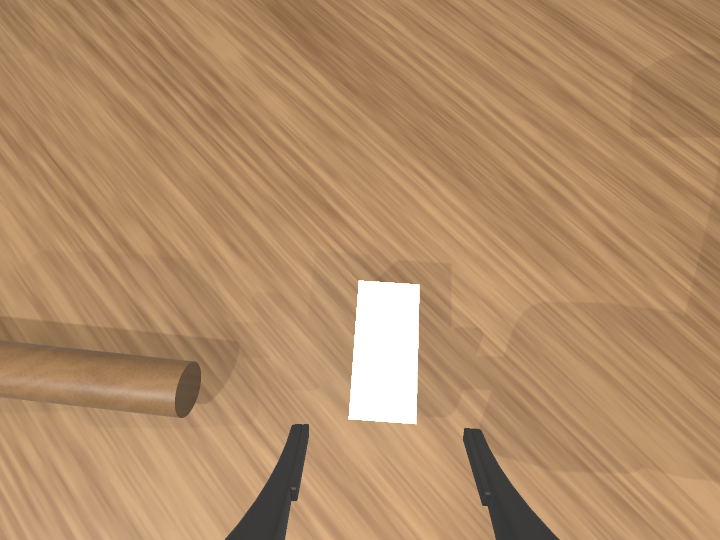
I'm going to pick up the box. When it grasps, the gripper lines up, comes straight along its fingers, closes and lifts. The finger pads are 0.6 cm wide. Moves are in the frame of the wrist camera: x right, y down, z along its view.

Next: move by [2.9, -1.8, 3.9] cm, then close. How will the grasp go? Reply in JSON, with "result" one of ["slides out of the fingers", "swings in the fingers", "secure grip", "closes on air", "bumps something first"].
{"result": "bumps something first"}
